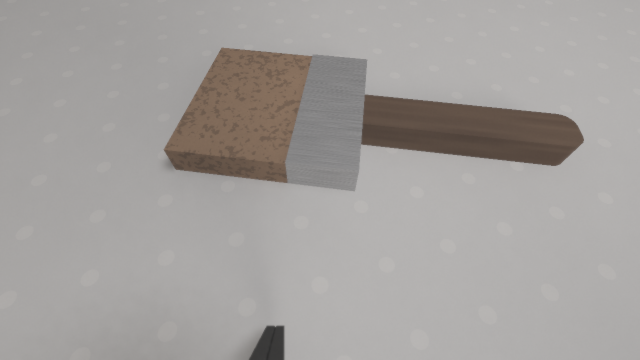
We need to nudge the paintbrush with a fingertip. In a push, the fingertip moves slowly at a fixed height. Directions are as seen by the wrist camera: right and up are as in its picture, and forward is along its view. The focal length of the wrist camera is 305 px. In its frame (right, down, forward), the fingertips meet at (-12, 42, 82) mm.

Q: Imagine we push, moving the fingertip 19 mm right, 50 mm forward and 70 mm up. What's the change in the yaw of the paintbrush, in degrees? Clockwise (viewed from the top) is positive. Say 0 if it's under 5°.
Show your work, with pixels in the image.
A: The push goes from (276, 338) to (337, 116).
In the image, it goes mostly up.
The center of mass is at (336, 116).
The push's line passes through the center of mass.
Pushing up, through the center of mass, slides it with almost no turn.
Answer: 0
